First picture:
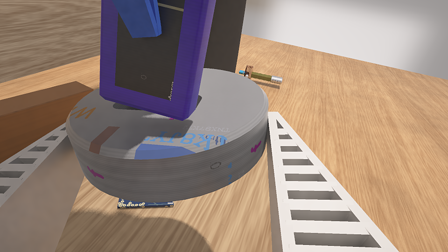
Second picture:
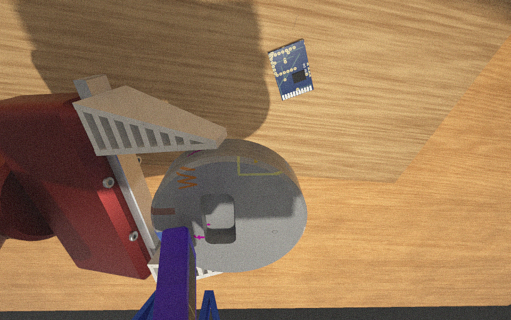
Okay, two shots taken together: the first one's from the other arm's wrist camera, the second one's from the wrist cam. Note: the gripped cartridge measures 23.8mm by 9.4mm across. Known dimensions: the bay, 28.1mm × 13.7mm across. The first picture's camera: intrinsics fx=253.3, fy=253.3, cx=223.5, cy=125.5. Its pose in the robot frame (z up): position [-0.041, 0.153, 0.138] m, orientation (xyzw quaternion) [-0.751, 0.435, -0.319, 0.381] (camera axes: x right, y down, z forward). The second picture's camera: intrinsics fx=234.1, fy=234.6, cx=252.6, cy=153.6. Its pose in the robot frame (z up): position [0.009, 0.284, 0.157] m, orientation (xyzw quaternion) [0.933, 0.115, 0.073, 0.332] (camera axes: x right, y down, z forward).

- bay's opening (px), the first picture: (158, 101)
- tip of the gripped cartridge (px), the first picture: (148, 106)
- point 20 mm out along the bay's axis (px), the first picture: (146, 39)
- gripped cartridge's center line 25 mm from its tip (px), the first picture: (159, 5)
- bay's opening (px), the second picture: (218, 220)
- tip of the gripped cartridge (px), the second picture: (180, 241)
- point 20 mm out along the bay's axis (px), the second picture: (213, 263)
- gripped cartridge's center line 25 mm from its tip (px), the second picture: (177, 312)
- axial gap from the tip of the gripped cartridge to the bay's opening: 6 mm
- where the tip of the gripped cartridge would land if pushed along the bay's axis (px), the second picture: (183, 230)
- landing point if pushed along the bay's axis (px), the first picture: (152, 125)
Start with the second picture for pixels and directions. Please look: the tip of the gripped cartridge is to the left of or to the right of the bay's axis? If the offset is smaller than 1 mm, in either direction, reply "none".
left
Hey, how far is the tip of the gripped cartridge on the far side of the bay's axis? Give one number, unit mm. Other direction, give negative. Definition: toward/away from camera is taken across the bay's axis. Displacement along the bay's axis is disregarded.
8
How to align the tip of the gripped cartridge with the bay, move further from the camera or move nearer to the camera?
nearer
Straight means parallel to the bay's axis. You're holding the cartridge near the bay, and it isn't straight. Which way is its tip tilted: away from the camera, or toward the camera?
toward
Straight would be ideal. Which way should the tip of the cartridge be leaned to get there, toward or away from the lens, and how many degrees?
Away from the lens, 11°
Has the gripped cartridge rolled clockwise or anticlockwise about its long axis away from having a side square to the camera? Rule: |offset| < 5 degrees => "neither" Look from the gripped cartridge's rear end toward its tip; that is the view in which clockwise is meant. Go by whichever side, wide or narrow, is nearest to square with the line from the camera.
anticlockwise
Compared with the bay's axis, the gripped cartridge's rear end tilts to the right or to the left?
right
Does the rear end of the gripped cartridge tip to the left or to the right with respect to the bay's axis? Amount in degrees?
right, 12 degrees
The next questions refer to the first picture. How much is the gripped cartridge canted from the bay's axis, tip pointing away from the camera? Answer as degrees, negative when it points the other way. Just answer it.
-1
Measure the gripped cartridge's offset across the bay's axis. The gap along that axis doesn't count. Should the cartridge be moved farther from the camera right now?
Yes
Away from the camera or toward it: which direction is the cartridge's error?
Toward the camera.
